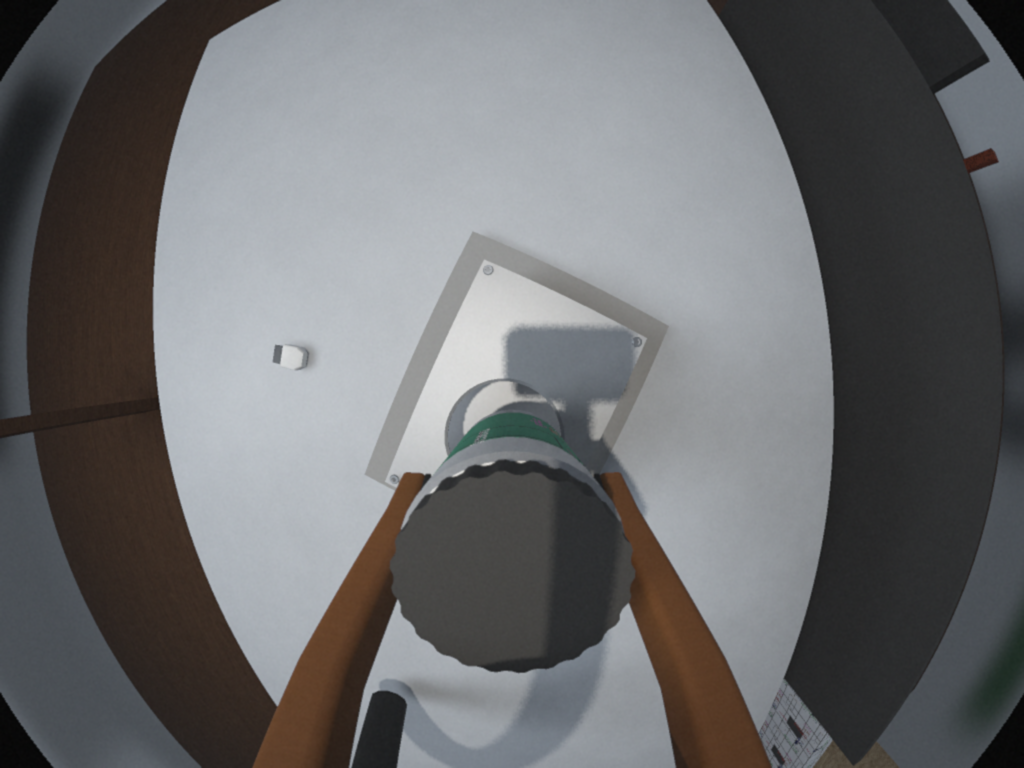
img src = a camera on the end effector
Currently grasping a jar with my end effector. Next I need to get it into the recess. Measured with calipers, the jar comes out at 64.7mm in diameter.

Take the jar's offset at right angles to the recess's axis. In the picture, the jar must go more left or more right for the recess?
More left
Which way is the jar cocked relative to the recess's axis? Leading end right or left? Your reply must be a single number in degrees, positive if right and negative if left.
-1
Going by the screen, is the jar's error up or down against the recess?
The error is down on the screen.
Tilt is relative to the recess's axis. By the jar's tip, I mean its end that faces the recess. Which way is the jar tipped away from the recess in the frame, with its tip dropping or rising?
dropping
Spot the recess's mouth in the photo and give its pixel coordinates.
(504, 438)
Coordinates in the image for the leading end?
(512, 463)
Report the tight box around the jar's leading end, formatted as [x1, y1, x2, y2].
[461, 412, 563, 511]
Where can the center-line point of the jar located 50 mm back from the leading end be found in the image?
(512, 489)
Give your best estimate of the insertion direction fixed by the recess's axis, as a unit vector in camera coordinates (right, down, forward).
[0.01, -0.07, 1.00]
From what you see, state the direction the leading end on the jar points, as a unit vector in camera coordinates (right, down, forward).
[0.00, -0.03, 1.00]
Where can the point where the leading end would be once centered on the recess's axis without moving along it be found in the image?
(502, 445)
